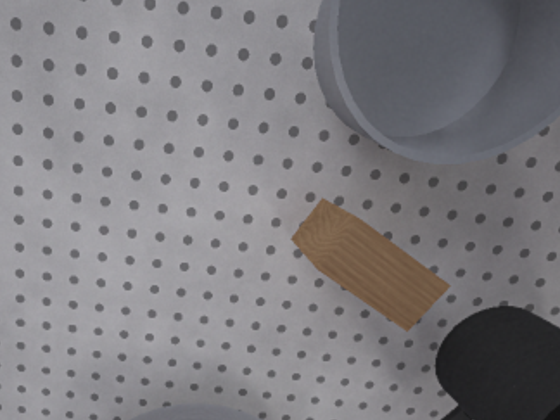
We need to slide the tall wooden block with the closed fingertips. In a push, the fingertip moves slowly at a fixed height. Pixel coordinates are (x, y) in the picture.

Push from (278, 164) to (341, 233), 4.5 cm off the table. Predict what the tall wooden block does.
It slides along with almost no turn.
